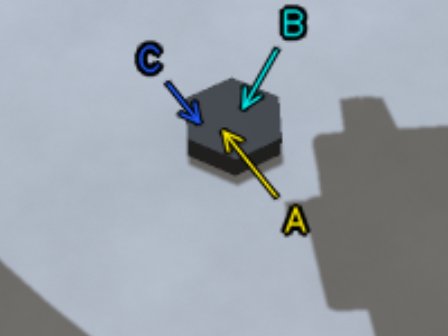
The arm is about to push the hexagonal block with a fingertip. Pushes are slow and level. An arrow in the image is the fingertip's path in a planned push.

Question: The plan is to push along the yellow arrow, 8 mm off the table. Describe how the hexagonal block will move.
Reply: It slides, and turns clockwise by about 30° (seen from above).
